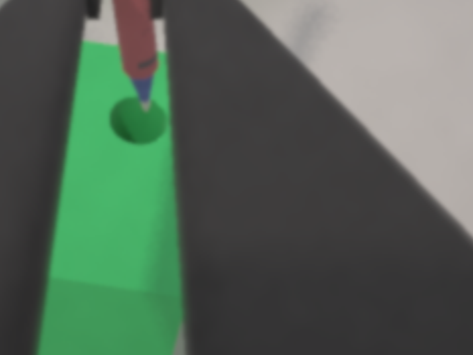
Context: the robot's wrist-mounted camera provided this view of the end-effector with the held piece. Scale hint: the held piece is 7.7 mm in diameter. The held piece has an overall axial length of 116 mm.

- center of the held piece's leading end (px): [146, 109]
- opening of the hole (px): [138, 119]
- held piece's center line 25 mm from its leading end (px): [135, 28]

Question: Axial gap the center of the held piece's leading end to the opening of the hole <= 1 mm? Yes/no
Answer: no
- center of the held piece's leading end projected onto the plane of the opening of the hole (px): [132, 194]

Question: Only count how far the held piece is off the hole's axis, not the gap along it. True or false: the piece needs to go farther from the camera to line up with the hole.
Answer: True

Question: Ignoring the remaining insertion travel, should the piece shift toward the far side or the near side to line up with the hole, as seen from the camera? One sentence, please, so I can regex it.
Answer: It should shift toward the far side.

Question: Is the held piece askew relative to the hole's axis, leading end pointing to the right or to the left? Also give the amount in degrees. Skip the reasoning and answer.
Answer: right, 11°

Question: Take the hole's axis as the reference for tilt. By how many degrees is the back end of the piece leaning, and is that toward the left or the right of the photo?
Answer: 11°, toward the left.
